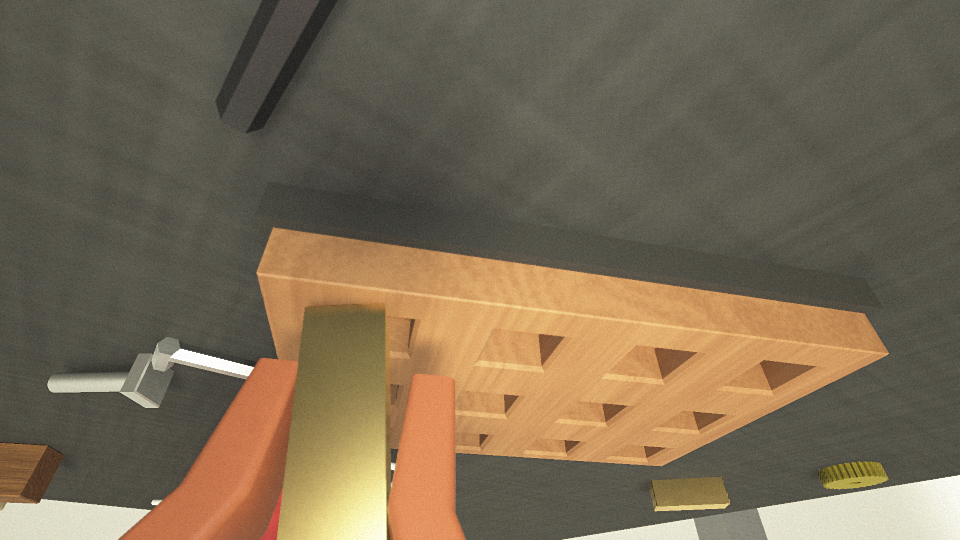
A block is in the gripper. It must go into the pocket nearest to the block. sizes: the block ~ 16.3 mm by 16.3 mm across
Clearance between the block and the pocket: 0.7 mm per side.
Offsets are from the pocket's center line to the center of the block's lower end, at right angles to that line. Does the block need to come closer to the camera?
No.
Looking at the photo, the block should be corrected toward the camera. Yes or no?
No
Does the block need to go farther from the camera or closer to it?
Farther from the camera, by 6.9 mm.
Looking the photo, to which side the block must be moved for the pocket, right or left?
Right
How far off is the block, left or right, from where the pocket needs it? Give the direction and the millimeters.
5.7 mm left
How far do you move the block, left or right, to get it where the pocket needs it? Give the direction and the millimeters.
5.7 mm right
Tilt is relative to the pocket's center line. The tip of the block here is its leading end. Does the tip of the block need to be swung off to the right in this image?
Yes.
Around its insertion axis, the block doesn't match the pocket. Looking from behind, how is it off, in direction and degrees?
Counter-clockwise by 7.6°
